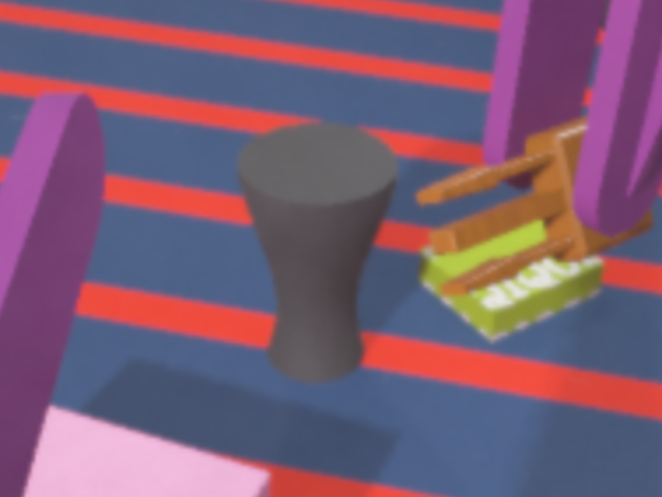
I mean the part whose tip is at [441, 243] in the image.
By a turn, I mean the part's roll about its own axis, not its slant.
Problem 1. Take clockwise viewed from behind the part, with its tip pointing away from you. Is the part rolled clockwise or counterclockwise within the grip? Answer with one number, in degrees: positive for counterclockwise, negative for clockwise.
-30
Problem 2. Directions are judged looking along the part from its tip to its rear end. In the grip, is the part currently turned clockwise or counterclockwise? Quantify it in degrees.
counterclockwise, 30°
